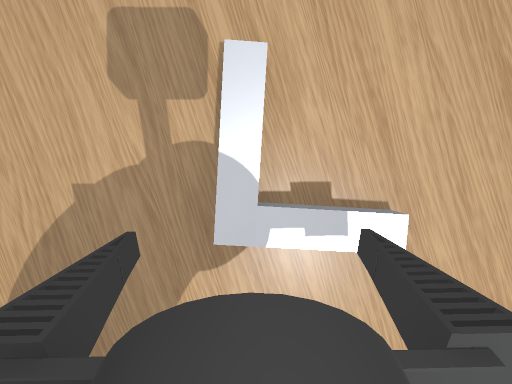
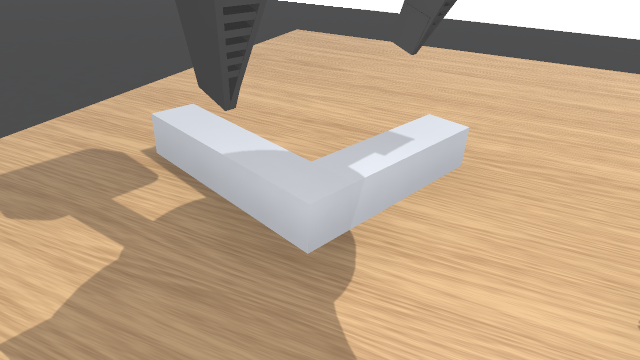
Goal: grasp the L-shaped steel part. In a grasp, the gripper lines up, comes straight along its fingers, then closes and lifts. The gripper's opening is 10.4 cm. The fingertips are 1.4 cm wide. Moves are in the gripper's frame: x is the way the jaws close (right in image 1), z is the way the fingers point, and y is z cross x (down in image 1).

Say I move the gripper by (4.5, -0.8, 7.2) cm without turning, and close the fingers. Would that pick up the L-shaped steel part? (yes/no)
no

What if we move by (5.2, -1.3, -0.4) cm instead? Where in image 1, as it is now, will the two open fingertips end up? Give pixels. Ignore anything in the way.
(248, 221) and (480, 219)

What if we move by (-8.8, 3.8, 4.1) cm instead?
(33, 258) and (195, 256)

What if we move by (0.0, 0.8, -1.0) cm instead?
(133, 270) and (364, 267)
